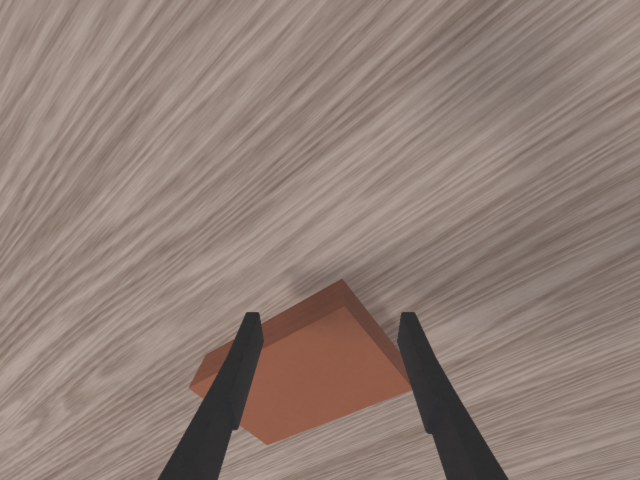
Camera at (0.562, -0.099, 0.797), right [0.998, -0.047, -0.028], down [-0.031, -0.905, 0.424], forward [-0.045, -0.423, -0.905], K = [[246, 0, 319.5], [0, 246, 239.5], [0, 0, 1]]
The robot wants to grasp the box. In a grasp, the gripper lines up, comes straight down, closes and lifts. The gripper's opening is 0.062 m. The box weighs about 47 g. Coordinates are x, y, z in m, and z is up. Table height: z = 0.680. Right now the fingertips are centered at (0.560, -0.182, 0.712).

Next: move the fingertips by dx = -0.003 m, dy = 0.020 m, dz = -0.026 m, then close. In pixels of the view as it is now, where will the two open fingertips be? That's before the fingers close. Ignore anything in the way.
(262, 261) and (383, 260)

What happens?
The fingers miss it, and close on air.

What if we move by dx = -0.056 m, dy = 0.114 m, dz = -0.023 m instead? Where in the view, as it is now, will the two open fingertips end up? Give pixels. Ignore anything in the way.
(75, 40) and (247, 33)

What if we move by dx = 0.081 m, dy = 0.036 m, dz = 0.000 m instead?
(457, 252) and (626, 251)
